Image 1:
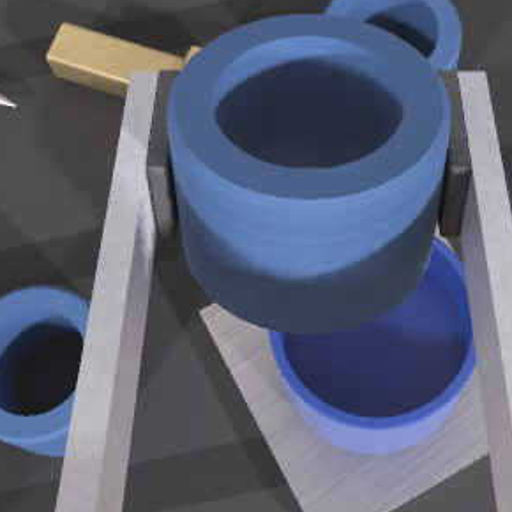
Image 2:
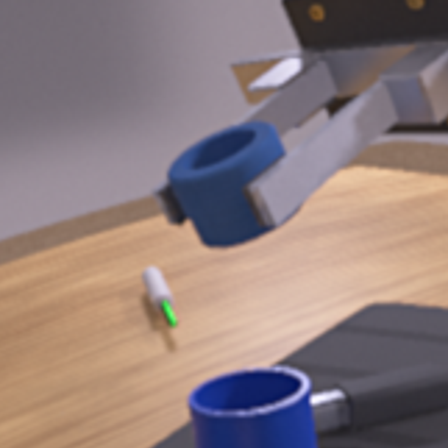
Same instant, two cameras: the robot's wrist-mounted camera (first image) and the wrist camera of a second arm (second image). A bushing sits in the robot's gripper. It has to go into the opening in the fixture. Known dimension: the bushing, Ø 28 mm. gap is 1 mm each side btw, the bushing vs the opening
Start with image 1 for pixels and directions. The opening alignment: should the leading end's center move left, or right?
right

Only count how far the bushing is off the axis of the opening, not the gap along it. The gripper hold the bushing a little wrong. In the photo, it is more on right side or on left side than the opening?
Left side

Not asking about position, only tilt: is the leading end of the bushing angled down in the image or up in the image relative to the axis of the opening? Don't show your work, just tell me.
down

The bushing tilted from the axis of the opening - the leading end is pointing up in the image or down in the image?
down

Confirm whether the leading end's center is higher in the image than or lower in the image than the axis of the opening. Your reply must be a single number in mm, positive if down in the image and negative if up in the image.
+1

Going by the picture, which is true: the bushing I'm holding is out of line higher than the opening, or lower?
lower

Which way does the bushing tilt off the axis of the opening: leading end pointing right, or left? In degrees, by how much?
left, 3 degrees

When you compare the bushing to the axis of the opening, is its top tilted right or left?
right
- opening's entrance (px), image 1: (375, 318)
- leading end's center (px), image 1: (307, 228)
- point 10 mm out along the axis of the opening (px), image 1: (376, 302)
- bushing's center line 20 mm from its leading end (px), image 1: (308, 98)
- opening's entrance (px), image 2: (248, 389)
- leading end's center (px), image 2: (251, 216)
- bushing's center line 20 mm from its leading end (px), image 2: (219, 149)
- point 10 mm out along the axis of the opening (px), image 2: (243, 355)
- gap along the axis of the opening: 48 mm
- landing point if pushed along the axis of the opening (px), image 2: (272, 393)
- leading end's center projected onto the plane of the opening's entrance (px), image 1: (322, 326)

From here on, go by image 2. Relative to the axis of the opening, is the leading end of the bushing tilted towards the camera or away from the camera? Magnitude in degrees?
away, 13 degrees

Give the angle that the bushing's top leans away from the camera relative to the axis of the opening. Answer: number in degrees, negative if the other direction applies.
-13
